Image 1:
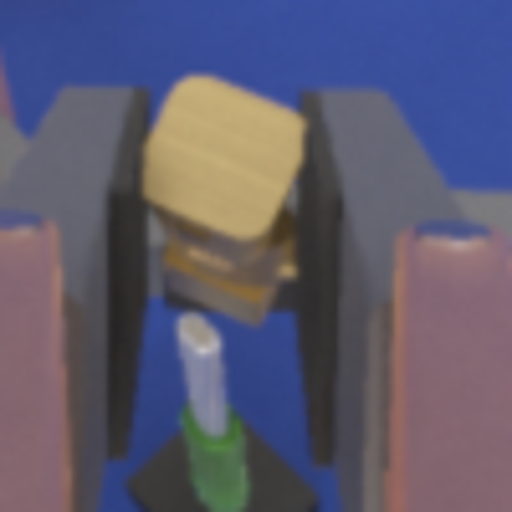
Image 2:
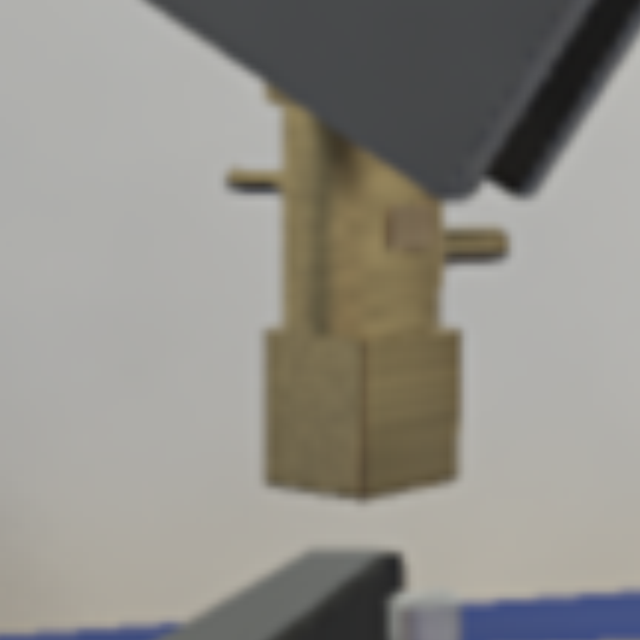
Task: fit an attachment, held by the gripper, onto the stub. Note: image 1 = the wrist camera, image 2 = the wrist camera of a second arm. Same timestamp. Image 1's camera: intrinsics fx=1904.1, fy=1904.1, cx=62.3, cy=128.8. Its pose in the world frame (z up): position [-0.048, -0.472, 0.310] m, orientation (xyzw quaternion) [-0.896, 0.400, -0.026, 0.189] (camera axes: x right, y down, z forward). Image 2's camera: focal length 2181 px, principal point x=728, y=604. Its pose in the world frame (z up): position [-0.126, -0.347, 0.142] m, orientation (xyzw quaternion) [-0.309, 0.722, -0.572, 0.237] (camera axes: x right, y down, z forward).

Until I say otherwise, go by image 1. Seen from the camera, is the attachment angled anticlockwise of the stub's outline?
Yes

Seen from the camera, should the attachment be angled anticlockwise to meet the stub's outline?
No

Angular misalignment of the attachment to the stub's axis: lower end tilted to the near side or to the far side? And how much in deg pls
2° to the far side

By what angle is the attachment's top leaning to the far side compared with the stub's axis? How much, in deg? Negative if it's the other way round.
-2

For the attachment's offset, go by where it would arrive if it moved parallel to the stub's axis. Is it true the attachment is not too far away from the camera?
No

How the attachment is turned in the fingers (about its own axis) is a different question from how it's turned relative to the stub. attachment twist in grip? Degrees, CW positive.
+24°

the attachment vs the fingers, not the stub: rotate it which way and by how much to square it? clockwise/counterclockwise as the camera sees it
counterclockwise, 24°
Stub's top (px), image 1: x=197, y=332
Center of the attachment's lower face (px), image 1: x=229, y=272
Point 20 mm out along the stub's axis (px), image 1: x=189, y=279
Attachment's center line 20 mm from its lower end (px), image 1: x=225, y=218
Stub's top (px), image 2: x=425, y=593
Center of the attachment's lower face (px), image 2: x=363, y=483
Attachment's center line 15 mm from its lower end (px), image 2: x=364, y=259
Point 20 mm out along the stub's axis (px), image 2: x=418, y=290
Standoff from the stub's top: 7 mm
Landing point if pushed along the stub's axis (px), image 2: x=365, y=579
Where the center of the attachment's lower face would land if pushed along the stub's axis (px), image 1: x=230, y=289

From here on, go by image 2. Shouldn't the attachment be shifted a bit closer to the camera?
Yes

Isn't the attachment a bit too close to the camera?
No
